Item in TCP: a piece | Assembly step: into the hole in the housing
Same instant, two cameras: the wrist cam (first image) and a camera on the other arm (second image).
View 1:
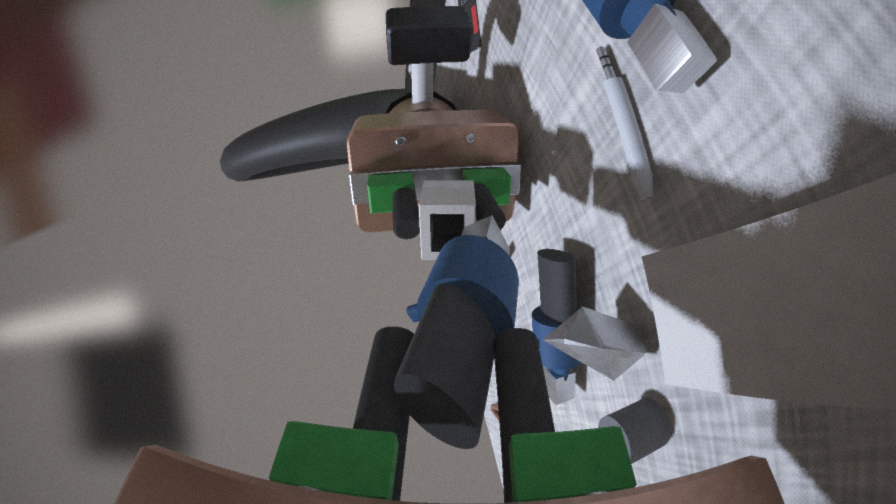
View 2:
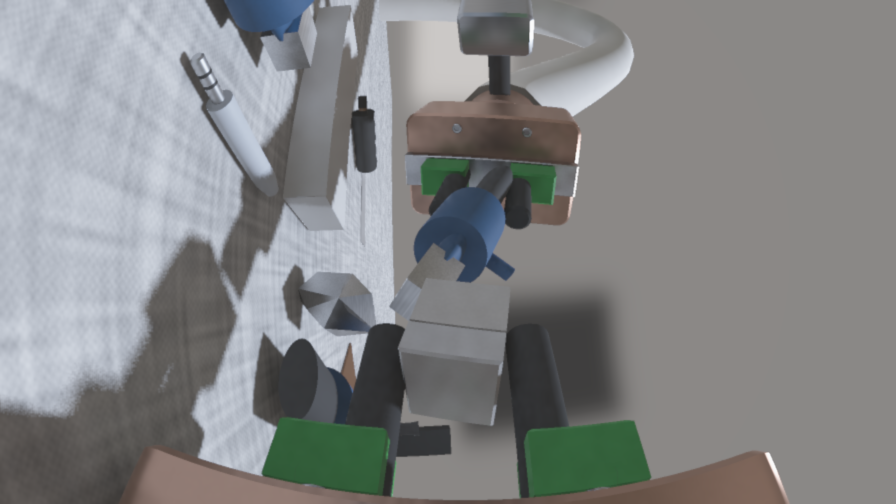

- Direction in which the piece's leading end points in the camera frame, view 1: [0.22, -0.49, 0.84]
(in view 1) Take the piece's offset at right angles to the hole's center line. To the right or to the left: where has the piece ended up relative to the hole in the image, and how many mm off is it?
To the right, 15 mm
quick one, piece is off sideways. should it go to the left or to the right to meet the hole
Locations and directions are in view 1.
to the left
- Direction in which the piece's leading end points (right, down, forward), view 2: [-0.38, 0.53, -0.76]
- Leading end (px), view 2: [413, 305]
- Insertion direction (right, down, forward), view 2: [-0.20, 0.53, -0.82]
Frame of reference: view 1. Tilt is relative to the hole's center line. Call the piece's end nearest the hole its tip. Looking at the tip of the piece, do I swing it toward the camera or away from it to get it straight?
Toward
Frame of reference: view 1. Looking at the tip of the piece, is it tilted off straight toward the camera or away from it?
Away
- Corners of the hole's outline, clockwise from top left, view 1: [429, 213], [464, 213], [463, 252], [430, 252]
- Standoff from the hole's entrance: 2 mm
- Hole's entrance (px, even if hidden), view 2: [467, 318]
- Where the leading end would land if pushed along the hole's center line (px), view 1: [487, 233]
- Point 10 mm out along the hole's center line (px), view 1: [446, 247]
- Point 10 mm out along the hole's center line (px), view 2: [472, 294]
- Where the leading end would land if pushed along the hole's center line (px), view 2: [411, 311]
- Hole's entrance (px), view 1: [447, 233]
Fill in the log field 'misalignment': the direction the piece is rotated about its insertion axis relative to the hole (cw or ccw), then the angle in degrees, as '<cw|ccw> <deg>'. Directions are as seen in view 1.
ccw 30
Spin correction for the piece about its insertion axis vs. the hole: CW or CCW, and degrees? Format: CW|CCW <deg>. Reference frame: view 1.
CW 30
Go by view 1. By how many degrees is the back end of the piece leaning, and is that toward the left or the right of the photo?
11°, toward the left.
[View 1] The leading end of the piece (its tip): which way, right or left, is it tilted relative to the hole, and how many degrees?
Right, 11°
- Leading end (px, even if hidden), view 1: [487, 237]
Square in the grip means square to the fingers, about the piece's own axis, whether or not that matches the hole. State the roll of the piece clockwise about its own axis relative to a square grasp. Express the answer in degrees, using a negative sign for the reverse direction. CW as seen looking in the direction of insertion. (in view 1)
-30
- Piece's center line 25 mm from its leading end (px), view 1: [478, 274]
